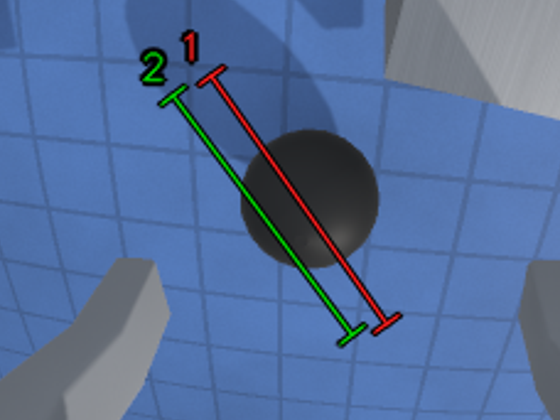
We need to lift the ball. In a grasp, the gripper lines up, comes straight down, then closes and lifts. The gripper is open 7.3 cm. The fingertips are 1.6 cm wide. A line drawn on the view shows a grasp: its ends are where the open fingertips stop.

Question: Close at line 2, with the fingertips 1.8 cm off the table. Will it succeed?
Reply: Yes
